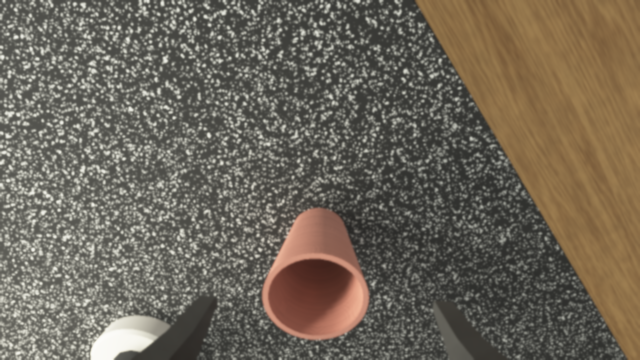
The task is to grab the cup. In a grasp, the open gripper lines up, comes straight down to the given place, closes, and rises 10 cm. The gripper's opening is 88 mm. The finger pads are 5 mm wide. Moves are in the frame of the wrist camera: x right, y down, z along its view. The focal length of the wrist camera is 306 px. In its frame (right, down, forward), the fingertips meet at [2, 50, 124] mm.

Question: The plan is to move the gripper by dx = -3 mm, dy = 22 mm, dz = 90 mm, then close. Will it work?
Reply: Yes

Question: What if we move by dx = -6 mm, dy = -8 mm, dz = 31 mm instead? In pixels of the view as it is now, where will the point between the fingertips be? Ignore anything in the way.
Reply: [312, 261]

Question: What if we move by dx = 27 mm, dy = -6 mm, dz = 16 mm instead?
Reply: [382, 274]

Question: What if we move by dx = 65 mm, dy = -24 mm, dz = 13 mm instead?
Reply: [468, 238]

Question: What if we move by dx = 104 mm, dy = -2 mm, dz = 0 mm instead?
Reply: [580, 296]
